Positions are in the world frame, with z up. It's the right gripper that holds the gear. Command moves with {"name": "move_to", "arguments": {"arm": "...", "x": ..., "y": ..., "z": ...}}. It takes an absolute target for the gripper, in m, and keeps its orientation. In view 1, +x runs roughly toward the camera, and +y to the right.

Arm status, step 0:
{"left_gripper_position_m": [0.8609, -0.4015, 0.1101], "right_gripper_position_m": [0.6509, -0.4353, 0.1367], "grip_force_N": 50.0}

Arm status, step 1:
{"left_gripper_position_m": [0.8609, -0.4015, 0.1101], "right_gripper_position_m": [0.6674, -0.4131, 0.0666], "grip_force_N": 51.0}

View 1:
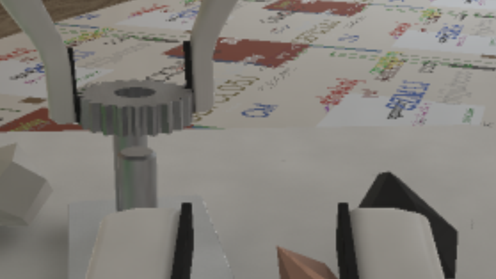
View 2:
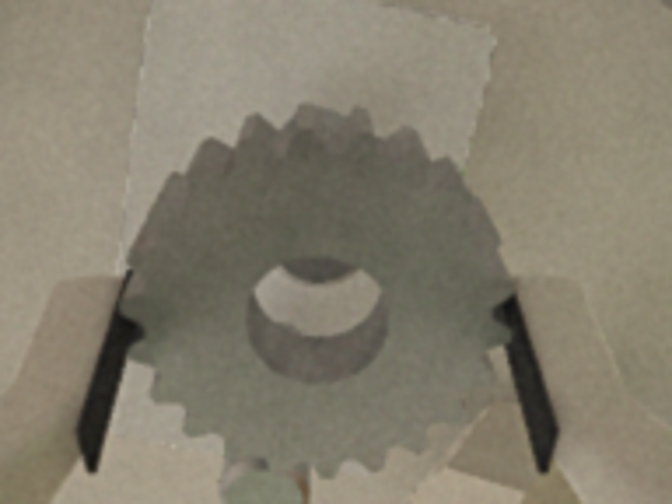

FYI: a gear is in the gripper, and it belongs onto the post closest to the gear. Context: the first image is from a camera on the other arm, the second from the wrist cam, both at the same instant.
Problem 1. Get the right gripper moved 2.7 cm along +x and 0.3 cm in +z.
{"name": "move_to", "arguments": {"arm": "right", "x": 0.6944, "y": -0.4131, "z": 0.0696}}
